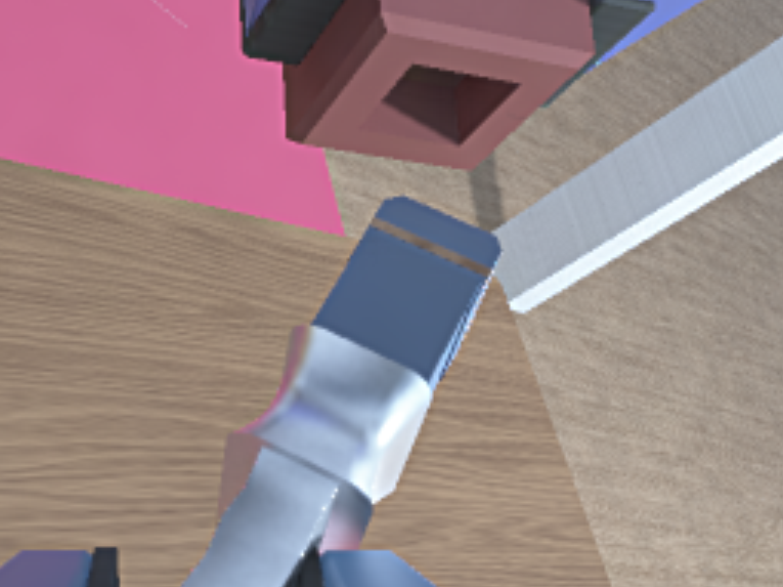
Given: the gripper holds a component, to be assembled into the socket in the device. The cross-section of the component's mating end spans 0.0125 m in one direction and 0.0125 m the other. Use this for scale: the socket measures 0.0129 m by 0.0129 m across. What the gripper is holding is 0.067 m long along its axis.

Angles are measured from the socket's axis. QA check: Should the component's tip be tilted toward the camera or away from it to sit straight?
The tip should be tilted 19° toward the camera.
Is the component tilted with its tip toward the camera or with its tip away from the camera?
It's tilted 19° with its tip away from the camera.
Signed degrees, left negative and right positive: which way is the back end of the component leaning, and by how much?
-26°
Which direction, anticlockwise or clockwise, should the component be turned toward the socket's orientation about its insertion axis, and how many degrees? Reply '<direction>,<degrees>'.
clockwise,19
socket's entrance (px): x=437, y=107
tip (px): x=439, y=246
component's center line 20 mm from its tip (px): x=357, y=392
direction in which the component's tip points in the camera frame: [0.47, -0.77, 0.42]
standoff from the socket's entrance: 17 mm
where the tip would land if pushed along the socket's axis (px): x=425, y=101
